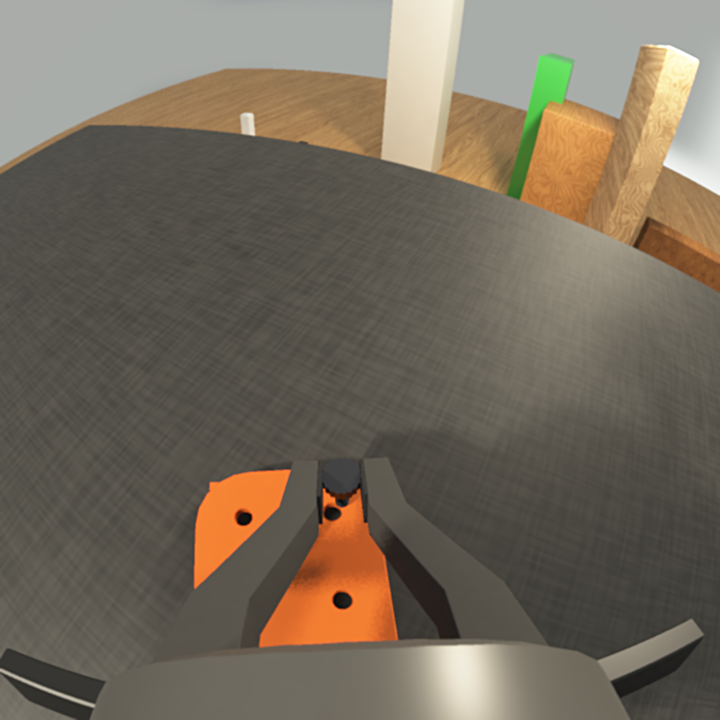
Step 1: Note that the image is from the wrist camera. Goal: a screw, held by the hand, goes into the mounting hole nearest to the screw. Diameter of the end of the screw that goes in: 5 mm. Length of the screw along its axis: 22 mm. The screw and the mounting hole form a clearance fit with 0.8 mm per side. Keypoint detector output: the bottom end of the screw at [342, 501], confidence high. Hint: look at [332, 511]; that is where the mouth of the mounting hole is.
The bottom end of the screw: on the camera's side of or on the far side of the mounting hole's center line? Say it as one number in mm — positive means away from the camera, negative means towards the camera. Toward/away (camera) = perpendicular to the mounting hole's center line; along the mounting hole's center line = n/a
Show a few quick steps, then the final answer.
Tip at [342, 501], mounting hole at [332, 511]
Gap along the axis ≈ 1.9 mm
Pushed straight in, it lands at [342, 503]
Its miss has a component of 8.2 px away from the camera
Scale that way ≈ 2.69 px/mm
Offset = 8.2 / 2.69 = 3.0 mm
Answer: 3.0
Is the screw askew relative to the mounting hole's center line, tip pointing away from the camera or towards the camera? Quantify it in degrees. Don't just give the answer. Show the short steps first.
Tip at [342, 501]
20 mm back along its center line: [341, 478]
If it were straight, that would be at [342, 478]
The difference has a component of 0.0 px away from the camera
At about 3.03 px/mm, that's 0.0 / 3.03 = 0.0 mm
Its back end leans asin(0.0 / 20) = 0° that way
Answer: 0°
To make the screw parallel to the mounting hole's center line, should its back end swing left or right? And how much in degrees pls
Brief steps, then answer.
Tip at [342, 501]
20 mm back along its center line: [341, 478]
If it were straight, that would be at [342, 478]
The difference has a component of 1.3 px left
At about 3.35 px/mm, that's 1.3 / 3.35 = 0.4 mm
Its back end leans asin(0.4 / 20) = 1° that way, so its tip points right
Answer: 1° right
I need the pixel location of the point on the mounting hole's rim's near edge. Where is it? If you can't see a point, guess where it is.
[332, 520]
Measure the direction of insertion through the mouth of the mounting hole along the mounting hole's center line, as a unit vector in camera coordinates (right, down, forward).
[-0.04, 0.64, 0.76]
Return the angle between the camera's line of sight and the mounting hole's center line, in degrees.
19
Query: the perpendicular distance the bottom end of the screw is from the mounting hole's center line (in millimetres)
4.6
